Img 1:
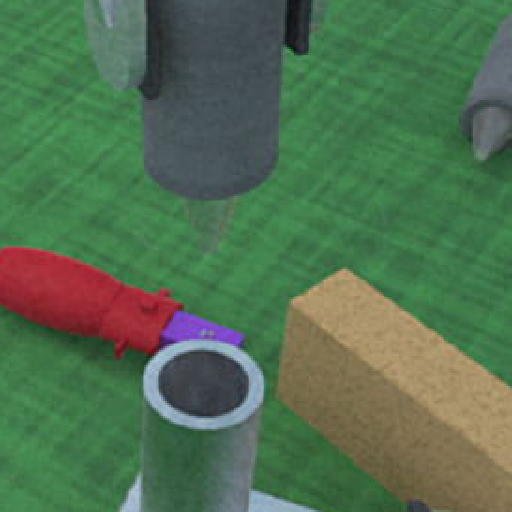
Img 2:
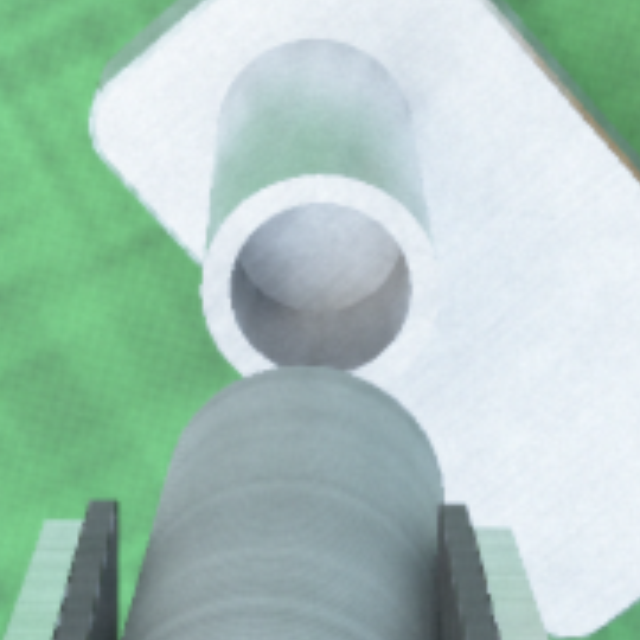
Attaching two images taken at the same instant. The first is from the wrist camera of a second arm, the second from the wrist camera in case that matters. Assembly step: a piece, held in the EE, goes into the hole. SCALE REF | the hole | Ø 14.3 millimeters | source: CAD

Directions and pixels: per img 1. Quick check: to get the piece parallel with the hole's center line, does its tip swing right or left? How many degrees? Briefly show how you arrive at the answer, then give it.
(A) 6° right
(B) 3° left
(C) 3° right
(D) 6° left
Tip at [209, 251]
30 mm back along its center line: [210, 75]
If it were straight, that would be at [223, 70]
The difference has a component of 12.4 px left
At about 8.16 px/mm, that's 12.4 / 8.16 = 1.5 mm
Its back end leans asin(1.5 / 30) = 3° that way, so its tip points right
So: B
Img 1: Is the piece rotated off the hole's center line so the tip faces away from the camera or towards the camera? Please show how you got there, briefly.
If it were straight, the piece would be seen about 48° from end-on
It's seen about 46° from end-on
Its back end leans 48 - 46 = 2° towards the camera, so its tip points away from the camera
So: Away
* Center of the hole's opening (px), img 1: [203, 382]
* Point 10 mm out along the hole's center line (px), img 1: [207, 338]
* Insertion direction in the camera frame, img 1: [0.03, 0.68, 0.73]
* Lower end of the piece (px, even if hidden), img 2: [319, 400]
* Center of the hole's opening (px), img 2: [320, 290]
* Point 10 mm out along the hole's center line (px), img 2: [322, 330]
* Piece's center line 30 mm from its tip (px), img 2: [292, 577]
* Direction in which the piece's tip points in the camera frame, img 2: [0.10, -0.28, 0.95]
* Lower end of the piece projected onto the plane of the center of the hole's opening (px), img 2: [315, 282]
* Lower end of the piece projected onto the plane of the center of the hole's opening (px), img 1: [199, 381]
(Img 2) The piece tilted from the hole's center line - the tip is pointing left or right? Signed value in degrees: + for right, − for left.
4
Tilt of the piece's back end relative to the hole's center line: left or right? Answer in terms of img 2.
Left
